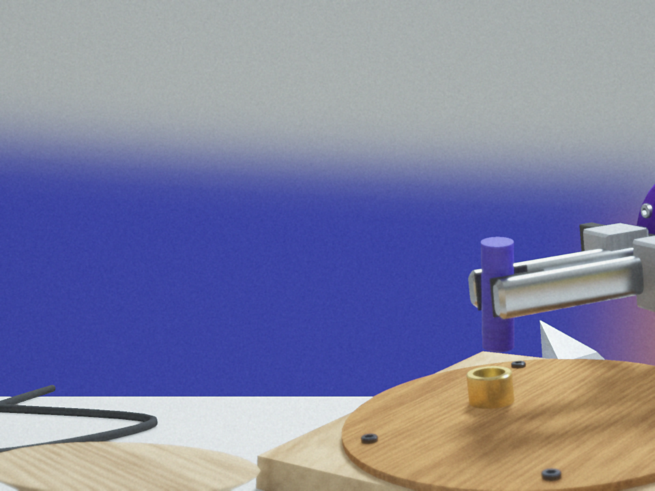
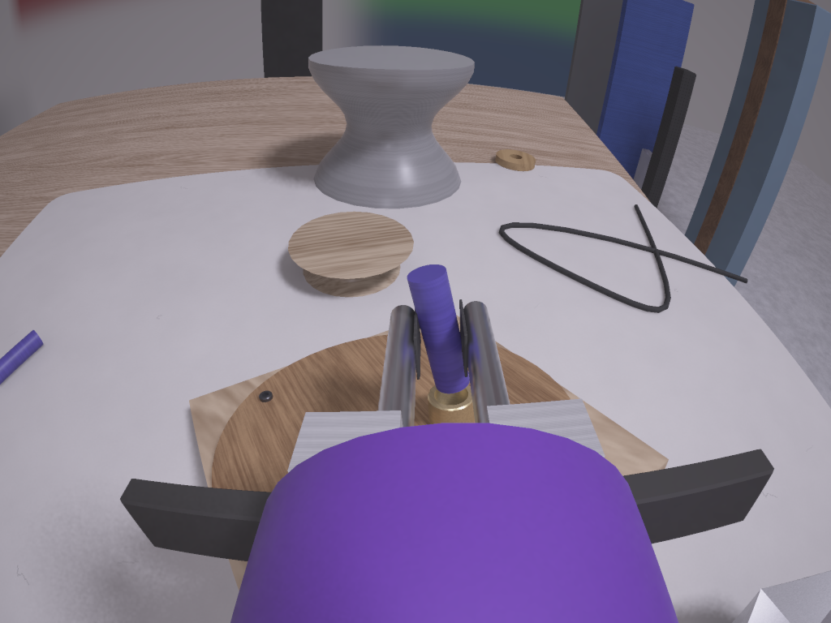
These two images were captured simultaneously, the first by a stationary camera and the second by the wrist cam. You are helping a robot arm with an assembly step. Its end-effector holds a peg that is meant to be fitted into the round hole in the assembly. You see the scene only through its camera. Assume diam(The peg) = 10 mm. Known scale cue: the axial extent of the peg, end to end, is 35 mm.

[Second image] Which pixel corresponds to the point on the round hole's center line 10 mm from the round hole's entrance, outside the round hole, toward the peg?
(450, 367)
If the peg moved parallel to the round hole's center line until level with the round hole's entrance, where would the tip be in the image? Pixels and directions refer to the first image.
(500, 369)
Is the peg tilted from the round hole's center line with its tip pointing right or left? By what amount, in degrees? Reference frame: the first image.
4 deg left
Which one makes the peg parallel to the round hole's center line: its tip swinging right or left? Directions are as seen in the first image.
Right
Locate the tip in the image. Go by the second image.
(452, 382)
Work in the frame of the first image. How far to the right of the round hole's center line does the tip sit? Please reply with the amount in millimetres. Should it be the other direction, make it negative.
4
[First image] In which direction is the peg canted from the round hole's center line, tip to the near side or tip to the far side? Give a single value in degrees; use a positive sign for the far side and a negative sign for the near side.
8
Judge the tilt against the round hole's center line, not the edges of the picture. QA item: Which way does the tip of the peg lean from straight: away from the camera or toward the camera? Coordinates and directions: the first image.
The tip leans 8° away from the camera.
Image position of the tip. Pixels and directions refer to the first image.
(498, 346)
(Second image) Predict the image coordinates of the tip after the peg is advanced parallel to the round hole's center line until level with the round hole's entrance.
(453, 402)
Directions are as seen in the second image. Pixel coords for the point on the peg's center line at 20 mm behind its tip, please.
(438, 323)
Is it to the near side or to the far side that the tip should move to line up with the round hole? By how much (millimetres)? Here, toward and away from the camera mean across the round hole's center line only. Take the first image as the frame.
2 mm to the near side
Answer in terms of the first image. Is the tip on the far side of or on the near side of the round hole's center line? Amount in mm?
2 mm to the far side
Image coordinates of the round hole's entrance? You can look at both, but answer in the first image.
(488, 372)
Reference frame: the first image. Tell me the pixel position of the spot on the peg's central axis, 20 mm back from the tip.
(497, 286)
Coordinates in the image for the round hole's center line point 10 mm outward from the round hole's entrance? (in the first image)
(486, 342)
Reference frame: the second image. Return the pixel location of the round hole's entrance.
(451, 394)
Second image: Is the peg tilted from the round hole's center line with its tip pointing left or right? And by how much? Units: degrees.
9 deg right
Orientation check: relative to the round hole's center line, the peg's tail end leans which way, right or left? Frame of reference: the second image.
Left
